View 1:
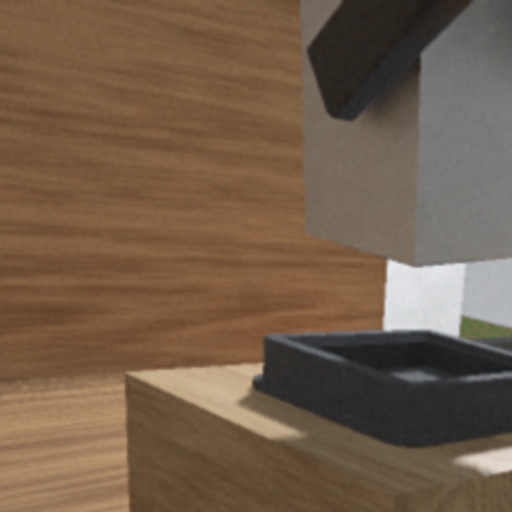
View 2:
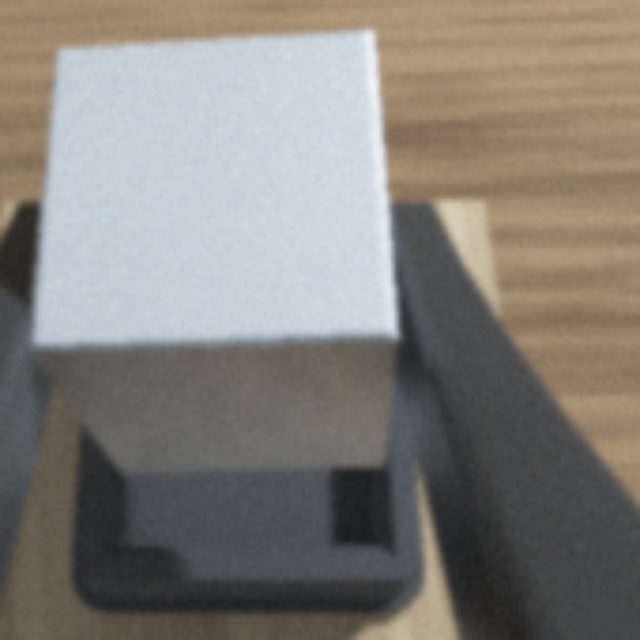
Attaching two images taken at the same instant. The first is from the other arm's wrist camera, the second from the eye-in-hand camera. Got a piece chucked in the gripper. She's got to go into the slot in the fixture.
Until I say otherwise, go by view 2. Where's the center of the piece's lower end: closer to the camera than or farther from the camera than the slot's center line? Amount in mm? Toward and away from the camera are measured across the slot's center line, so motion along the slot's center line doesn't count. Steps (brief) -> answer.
View 2: leading end at (250, 345), slot at (247, 414)
View 1: leading end at (422, 246), slot at (420, 352)
Let g be the gap along the axis, d the offset away from view 2's camera, and s the offset to the right in view 2
s ≈ -0.1 mm
In view 2 it looks 8.9 mm out along the axis: 0.32 g + 0.95 d = 8.9
In view 1 it looks 21.3 mm out along the axis: 0.98 g + 0.14 d + 0.12 s = 21.3
Solving: g = 21.4 mm, d = 2.1 mm
So: Farther, 2.1 mm
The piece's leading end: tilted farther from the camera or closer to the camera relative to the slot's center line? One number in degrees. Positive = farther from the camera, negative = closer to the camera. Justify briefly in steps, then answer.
If it were straight, the piece would be seen about 22° from end-on
It's seen about 20° from end-on
Its rear end leans 22 - 20 = 2° closer to the camera, so its leading end points farther from the camera
So: 2
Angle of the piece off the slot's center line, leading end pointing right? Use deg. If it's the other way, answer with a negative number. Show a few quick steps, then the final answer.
Leading end at (250, 345)
30 mm back along its center line: (228, 253)
If it were straight, that would be at (255, 240)
The difference has a component of 26.5 px left
At about 9.16 px/mm, that's 26.5 / 9.16 = 2.9 mm
Its rear end leans asin(2.9 / 30) = 6° that way, so its leading end points right
So: 6
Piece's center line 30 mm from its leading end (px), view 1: (427, 82)
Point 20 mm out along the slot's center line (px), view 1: (428, 254)
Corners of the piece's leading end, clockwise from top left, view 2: (136, 240), (363, 230), (379, 463), (126, 469)
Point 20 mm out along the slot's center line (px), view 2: (250, 364)
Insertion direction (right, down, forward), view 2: [0.00, 0.53, 0.85]
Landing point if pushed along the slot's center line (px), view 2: (247, 400)
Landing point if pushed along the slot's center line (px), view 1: (414, 350)
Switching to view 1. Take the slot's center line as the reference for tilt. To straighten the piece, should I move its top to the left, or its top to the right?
Top to the right
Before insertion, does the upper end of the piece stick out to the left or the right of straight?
left
